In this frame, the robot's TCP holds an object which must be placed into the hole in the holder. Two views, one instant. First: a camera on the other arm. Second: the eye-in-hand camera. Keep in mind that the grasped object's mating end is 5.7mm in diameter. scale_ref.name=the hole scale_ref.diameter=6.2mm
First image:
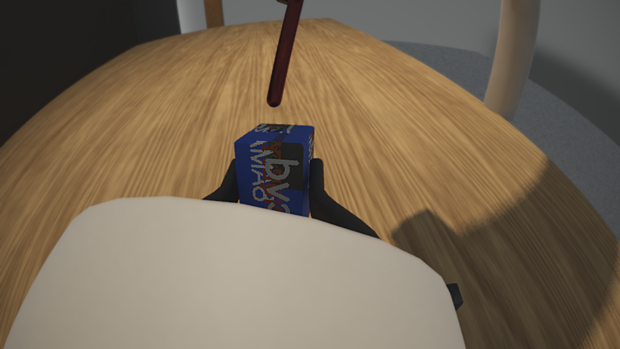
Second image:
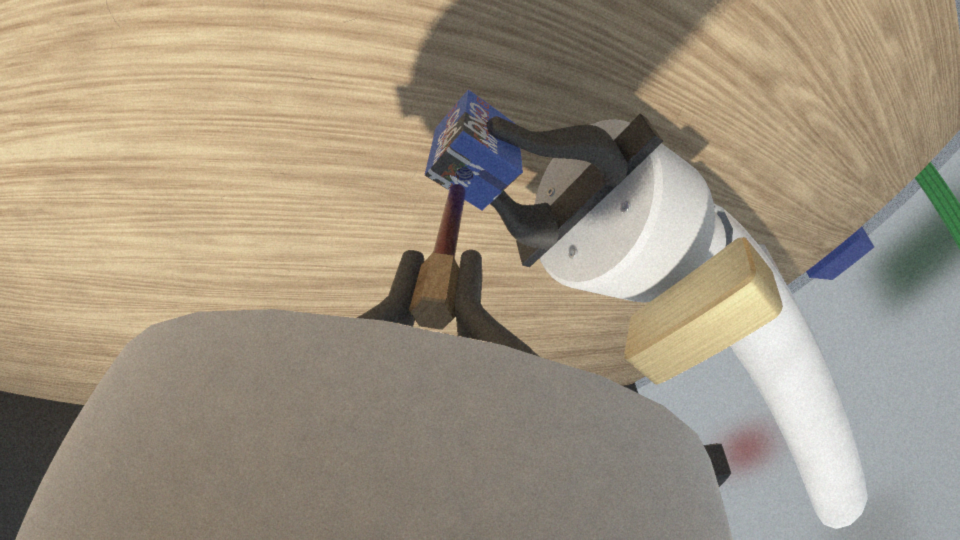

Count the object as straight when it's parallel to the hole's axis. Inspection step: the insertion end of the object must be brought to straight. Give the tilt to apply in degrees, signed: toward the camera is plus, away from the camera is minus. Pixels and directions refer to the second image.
12.2°
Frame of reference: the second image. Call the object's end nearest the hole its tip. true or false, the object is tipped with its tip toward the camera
false
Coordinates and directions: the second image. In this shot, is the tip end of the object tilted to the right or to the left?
It's tilted to the right.
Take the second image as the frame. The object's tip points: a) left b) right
b
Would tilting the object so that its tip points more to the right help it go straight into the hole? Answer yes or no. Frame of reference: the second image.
no
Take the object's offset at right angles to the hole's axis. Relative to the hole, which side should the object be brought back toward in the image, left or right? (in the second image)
Right
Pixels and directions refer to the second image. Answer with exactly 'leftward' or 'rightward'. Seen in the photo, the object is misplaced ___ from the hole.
leftward
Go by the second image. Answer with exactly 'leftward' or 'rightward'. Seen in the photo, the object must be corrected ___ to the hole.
rightward
